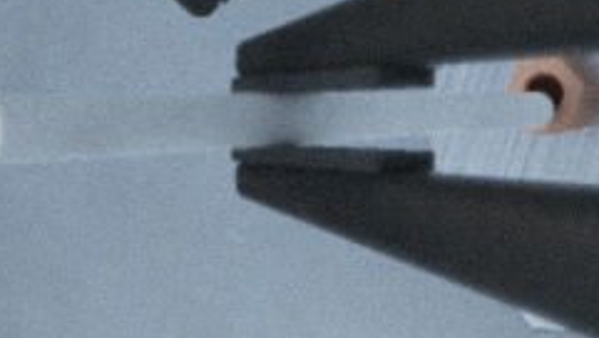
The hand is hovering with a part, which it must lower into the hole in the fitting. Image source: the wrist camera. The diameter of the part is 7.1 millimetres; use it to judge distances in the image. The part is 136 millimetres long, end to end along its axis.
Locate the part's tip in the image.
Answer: (536, 109)
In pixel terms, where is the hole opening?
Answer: (542, 94)
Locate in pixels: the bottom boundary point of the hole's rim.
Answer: (541, 113)
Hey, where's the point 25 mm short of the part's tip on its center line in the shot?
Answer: (481, 111)
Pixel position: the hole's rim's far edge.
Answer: (523, 93)
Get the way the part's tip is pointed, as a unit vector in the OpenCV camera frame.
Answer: [0.62, -0.02, 0.78]
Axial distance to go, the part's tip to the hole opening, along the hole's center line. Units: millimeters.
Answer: 3 mm
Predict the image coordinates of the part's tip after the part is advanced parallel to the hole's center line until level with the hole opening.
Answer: (542, 109)
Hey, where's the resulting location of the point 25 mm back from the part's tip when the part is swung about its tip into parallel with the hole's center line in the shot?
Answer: (484, 108)
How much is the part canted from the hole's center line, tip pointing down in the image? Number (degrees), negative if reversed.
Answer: -1
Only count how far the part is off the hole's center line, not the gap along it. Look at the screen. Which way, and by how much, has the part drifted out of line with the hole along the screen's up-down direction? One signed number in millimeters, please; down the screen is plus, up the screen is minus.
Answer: +3 mm
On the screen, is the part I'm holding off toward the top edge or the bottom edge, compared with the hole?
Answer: bottom
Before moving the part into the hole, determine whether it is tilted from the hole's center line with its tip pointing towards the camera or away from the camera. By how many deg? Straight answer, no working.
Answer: 1° towards
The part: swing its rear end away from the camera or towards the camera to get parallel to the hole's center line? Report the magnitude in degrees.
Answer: 1° towards
